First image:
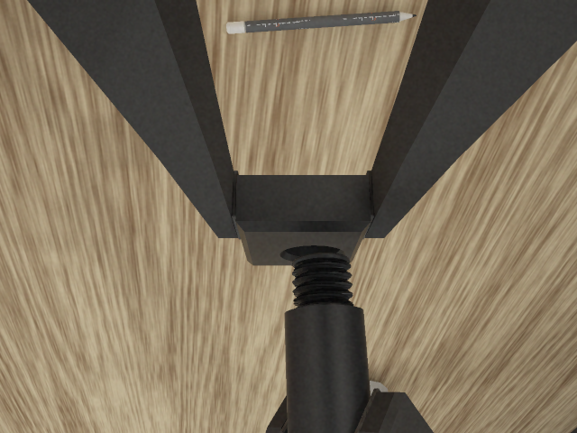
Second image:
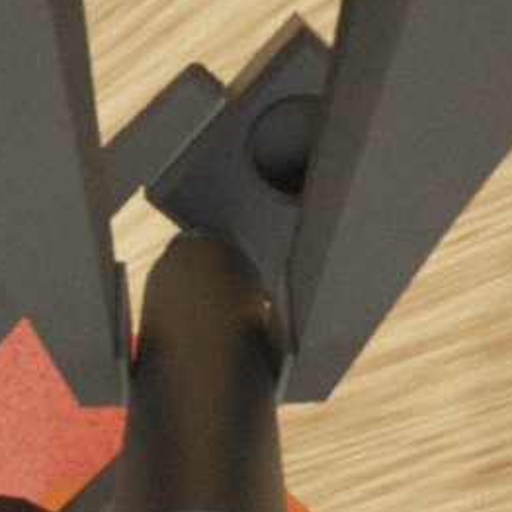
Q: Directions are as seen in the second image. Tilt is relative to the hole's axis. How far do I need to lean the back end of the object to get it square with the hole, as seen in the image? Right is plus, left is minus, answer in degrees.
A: 2°

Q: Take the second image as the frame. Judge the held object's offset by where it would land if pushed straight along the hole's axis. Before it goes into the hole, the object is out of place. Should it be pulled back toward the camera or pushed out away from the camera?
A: Pulled back

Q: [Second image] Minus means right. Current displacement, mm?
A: 21.1 mm
